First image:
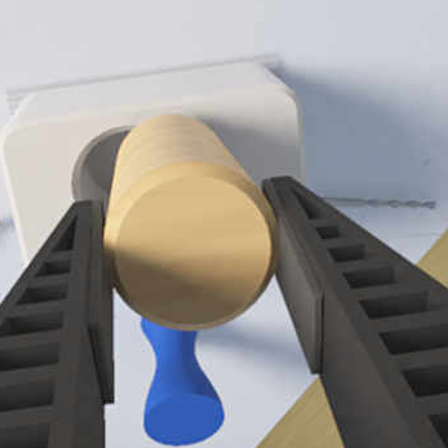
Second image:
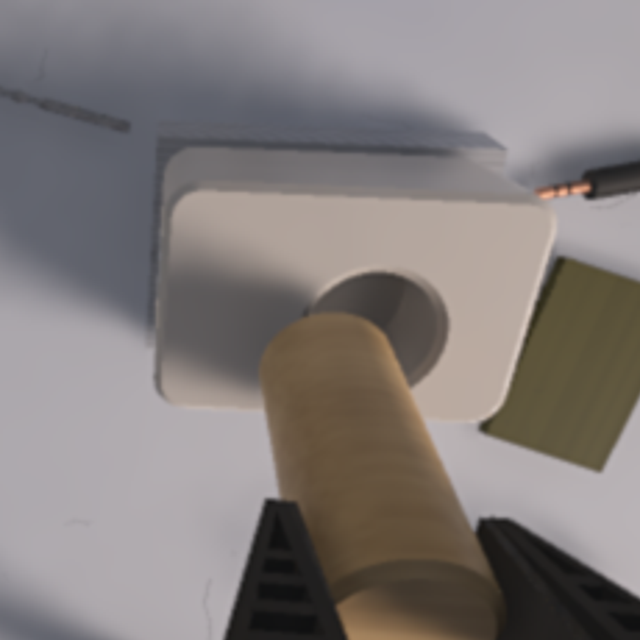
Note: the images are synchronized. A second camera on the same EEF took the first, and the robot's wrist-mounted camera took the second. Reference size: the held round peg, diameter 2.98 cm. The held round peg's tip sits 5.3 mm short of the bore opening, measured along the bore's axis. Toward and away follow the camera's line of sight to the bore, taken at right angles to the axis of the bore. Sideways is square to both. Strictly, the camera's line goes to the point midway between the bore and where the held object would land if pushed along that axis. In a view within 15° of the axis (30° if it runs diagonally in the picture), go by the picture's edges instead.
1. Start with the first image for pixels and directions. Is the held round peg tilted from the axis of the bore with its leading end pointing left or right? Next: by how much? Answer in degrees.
0°
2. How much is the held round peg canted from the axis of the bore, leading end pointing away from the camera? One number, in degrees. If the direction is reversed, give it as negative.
7
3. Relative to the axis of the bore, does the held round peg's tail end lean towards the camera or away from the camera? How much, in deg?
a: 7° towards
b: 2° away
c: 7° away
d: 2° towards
a
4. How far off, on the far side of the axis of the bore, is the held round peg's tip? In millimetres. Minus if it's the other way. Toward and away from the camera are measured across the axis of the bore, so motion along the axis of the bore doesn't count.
-5.5
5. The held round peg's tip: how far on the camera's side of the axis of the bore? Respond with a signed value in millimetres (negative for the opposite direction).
5.5
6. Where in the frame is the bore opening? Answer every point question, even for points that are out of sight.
[133, 184]
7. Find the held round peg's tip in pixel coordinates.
[171, 167]
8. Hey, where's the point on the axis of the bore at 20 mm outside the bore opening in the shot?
[134, 210]
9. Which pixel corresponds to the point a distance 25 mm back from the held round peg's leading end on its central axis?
[176, 186]
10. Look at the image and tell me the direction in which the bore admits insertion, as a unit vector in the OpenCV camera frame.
[-0.11, -0.33, 0.94]
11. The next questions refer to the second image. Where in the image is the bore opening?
[371, 337]
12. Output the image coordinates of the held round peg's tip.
[323, 365]
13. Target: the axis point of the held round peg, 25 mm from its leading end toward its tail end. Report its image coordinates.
[343, 431]
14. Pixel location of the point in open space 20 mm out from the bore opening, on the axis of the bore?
[394, 376]
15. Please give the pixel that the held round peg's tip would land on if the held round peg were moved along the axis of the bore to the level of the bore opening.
[319, 355]
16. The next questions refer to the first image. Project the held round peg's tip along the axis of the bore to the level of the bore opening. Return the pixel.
[170, 161]
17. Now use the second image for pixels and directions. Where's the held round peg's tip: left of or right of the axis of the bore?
left
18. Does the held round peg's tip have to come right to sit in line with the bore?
yes
